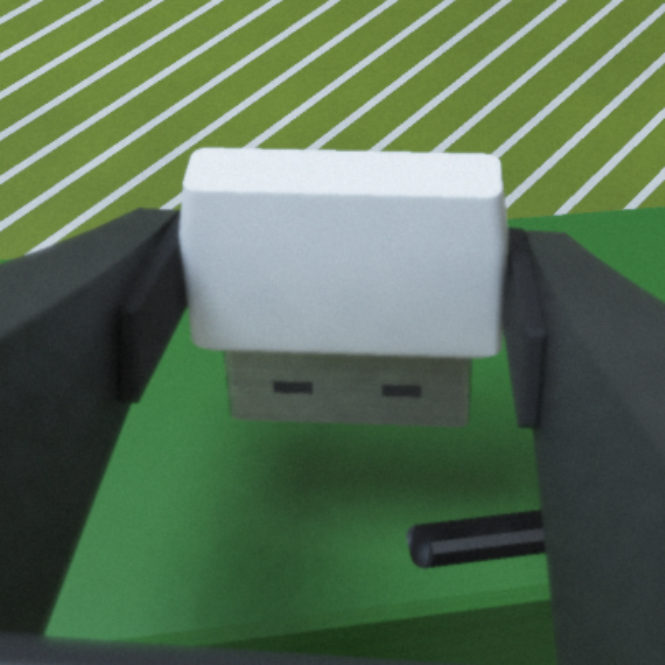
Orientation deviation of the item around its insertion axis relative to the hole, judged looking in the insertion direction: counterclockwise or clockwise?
clockwise

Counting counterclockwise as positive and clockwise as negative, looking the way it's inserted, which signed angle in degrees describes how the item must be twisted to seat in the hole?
13.3°

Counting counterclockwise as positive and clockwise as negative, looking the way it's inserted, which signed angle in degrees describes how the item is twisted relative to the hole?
-13.3°

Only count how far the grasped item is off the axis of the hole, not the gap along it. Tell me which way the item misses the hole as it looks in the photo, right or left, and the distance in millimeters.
Left, 21.6 millimeters

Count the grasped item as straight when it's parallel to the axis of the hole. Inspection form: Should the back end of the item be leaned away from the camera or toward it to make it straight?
The back end should be leaned 9.7° toward the camera.

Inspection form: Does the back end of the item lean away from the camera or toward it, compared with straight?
The back end leans 9.7° away from the camera.

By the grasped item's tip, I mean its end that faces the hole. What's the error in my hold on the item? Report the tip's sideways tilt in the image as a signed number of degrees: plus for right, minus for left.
7.0°
